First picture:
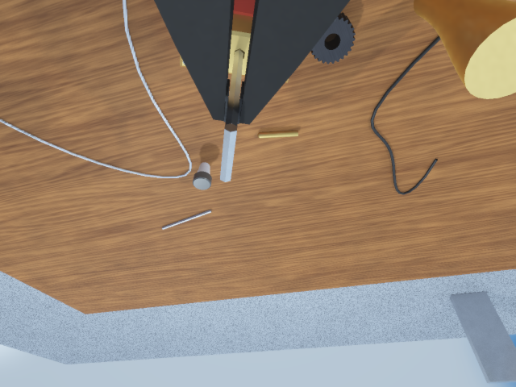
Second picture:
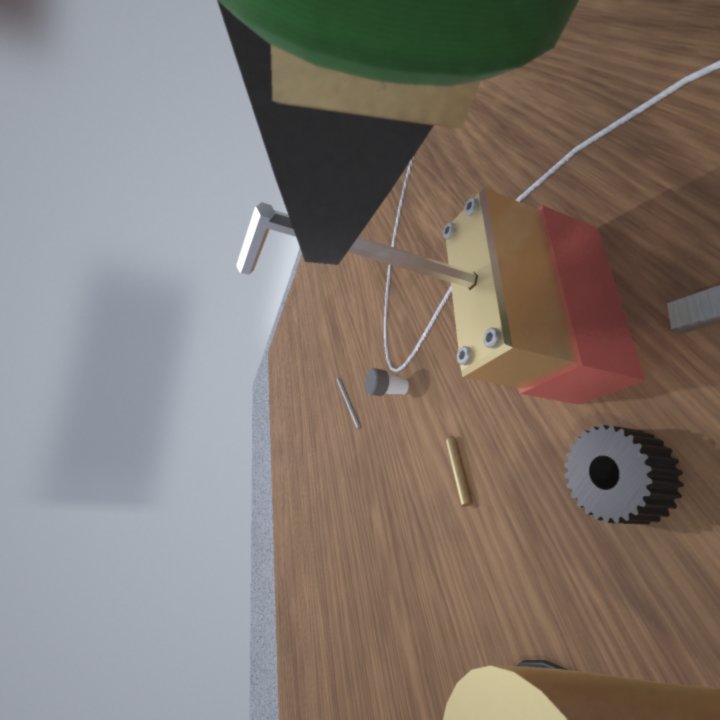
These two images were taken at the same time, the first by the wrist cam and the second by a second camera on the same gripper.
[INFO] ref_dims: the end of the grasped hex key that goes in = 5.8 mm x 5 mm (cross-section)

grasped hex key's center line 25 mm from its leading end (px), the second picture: (411, 261)
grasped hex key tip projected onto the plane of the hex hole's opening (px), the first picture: (238, 54)

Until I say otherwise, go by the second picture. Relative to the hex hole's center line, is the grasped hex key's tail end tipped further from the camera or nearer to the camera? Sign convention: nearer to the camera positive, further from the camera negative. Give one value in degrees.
0

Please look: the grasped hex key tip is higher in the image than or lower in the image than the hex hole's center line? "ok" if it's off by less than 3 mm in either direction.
ok
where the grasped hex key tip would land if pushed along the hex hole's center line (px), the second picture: (471, 280)
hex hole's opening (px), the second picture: (472, 280)

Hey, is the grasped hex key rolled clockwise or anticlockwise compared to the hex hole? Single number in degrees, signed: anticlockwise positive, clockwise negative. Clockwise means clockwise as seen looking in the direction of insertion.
0

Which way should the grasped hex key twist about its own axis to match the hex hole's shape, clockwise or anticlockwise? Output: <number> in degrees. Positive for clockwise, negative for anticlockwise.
0
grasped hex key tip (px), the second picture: (471, 280)
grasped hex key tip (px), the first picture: (238, 54)
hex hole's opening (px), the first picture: (239, 54)
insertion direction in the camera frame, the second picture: [0.91, 0.17, 0.38]
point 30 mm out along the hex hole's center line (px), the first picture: (236, 79)
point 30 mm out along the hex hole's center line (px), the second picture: (398, 258)
